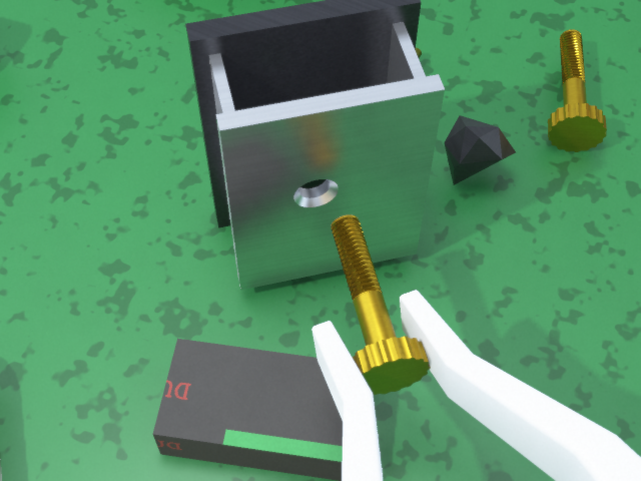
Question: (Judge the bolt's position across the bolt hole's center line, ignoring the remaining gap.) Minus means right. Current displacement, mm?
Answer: -5 mm
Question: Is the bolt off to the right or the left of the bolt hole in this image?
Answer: The right
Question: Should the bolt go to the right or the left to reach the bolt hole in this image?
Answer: The left
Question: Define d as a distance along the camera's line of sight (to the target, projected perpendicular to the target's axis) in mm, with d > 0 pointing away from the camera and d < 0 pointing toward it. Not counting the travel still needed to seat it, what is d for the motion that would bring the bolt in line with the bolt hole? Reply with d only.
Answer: -2
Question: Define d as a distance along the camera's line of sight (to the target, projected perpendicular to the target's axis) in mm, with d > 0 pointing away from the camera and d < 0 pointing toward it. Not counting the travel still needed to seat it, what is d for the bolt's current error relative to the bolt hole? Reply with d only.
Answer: 2
